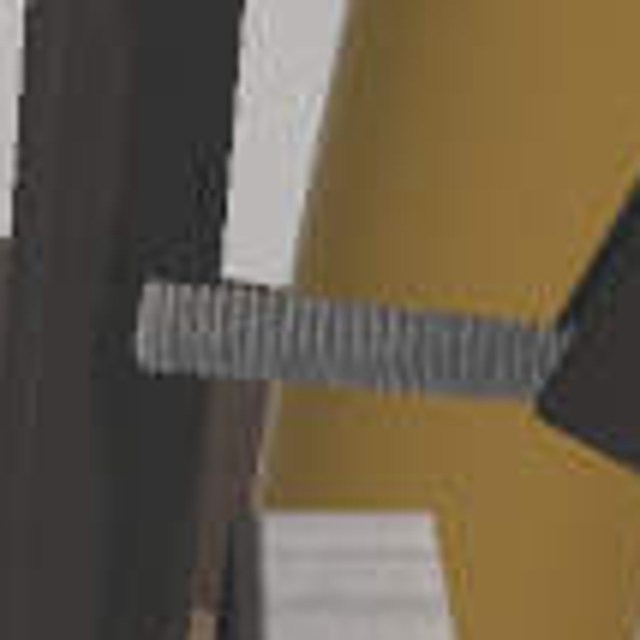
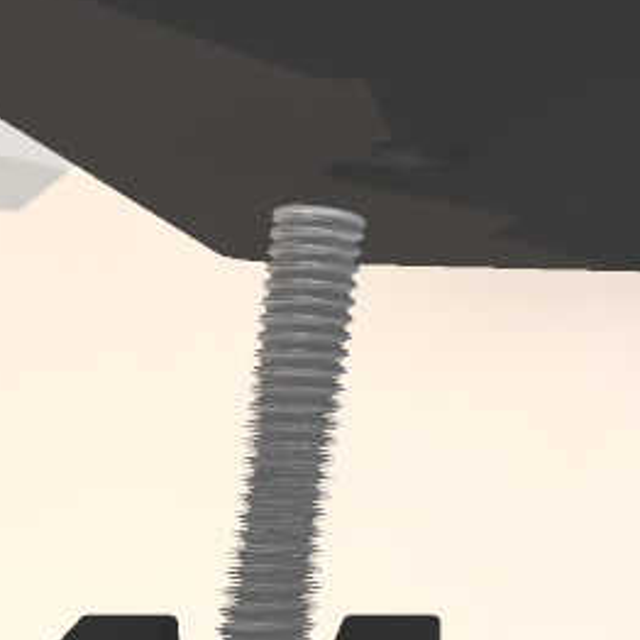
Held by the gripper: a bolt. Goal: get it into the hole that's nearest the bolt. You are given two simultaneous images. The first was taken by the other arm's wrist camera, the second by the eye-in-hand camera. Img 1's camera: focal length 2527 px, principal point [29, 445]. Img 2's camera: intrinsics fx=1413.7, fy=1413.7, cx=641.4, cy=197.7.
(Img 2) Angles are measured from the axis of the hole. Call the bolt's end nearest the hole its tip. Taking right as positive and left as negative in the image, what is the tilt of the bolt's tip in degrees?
3°
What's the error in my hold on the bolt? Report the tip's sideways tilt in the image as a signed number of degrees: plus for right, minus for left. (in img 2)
3°
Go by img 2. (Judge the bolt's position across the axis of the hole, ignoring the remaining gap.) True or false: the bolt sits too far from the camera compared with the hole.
True
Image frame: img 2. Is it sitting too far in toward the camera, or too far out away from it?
Too far out away from it
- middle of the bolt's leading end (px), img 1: [145, 325]
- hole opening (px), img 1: [118, 253]
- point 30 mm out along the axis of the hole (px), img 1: [459, 286]
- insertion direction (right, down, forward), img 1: [-0.97, -0.11, 0.20]
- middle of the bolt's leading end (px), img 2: [319, 214]
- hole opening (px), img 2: [421, 153]
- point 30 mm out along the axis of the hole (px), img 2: [399, 526]
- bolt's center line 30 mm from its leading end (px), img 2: [273, 577]
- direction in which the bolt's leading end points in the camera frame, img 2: [0.07, -0.97, 0.23]
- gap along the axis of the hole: 4.4 mm
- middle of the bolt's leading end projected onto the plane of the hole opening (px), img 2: [323, 164]
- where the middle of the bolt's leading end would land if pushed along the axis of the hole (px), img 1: [95, 319]
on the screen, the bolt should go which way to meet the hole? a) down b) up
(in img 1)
b
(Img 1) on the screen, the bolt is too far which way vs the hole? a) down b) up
a
